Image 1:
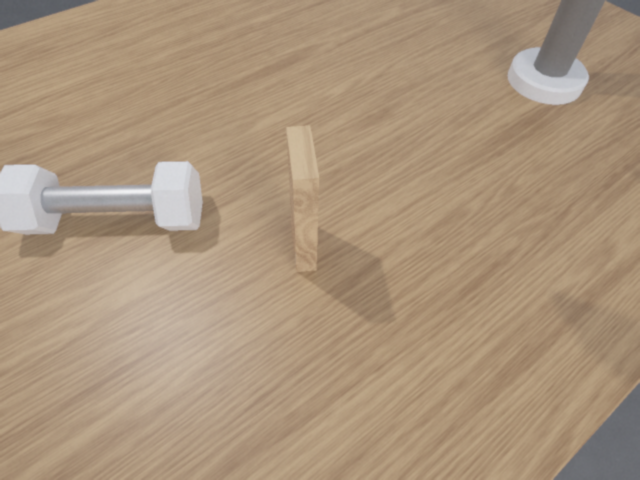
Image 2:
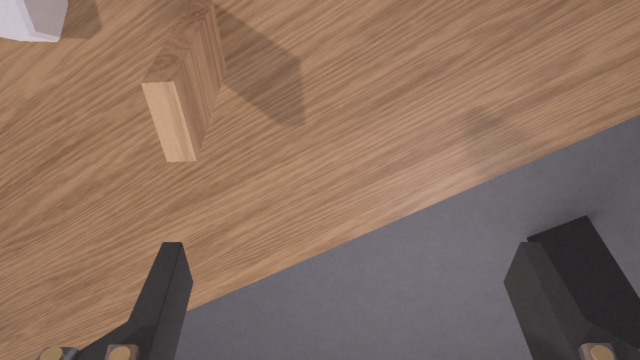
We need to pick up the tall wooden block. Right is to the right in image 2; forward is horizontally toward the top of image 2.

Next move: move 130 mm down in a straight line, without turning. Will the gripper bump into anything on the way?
No.
